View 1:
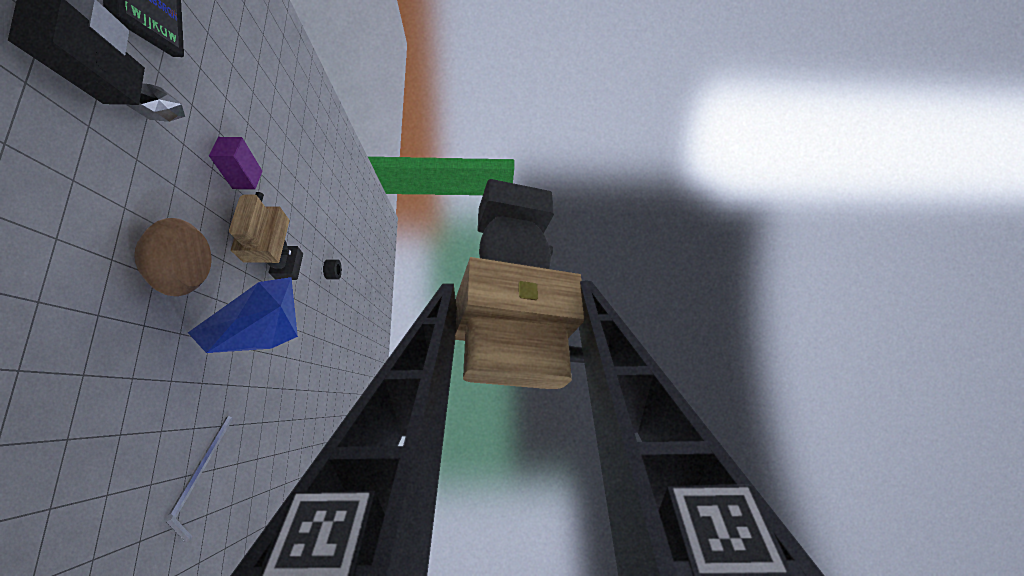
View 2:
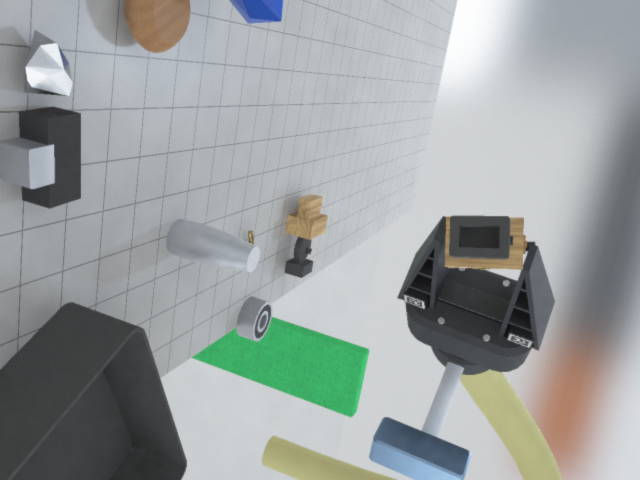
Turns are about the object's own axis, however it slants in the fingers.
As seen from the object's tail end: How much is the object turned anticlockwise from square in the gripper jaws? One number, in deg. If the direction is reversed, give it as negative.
-17
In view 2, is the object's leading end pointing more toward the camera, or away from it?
toward
